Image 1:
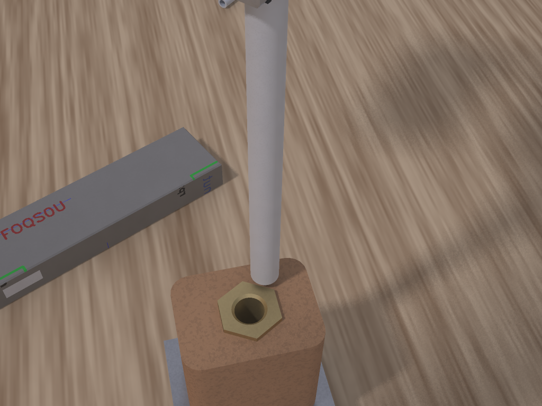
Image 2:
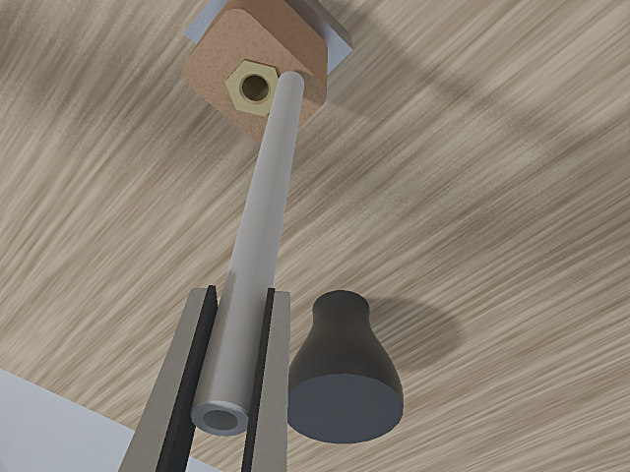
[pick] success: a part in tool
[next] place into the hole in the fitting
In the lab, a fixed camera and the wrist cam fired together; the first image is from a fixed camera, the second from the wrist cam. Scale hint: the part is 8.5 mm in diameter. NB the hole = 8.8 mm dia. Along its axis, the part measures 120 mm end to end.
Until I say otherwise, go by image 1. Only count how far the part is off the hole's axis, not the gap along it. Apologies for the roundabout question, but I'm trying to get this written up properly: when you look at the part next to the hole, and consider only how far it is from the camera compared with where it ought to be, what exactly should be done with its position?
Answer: Move it closer to the camera
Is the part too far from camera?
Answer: Yes
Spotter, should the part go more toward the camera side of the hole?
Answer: Yes
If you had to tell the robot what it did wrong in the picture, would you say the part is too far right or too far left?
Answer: I'd say it's too far right.
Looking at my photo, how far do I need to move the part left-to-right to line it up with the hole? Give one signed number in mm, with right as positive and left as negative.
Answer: -4.5 mm
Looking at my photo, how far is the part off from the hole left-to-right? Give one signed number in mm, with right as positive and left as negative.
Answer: +4.5 mm
